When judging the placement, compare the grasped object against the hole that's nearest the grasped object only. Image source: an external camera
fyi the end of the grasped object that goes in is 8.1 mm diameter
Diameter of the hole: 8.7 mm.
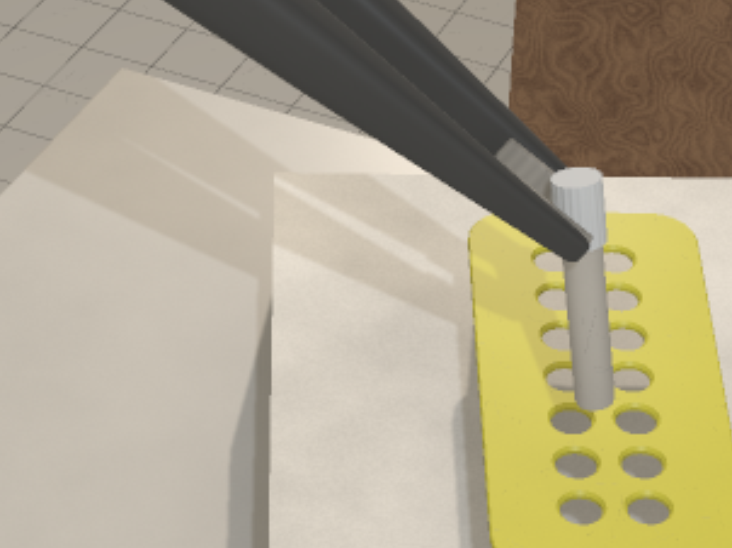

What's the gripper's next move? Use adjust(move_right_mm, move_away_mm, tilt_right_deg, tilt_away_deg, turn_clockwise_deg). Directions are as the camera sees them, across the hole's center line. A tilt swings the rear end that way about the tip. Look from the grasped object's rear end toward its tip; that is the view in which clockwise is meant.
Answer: adjust(-2.6, 0.2, 9, -12, 0)

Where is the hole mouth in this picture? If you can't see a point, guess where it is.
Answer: [576, 462]

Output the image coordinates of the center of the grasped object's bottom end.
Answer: [595, 401]

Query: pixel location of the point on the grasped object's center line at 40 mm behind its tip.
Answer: [579, 221]

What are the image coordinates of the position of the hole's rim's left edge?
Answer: [555, 460]

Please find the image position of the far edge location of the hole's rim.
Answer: [577, 448]

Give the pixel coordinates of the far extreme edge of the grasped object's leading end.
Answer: [596, 393]

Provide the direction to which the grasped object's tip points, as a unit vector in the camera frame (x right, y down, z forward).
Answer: [0.07, 0.90, 0.42]

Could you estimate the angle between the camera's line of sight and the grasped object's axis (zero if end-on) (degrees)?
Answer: 62°

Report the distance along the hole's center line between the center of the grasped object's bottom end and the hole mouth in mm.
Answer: 16.6 mm

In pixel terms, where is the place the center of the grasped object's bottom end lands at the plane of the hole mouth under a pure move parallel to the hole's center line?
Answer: [589, 463]

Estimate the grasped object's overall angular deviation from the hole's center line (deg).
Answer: 15°
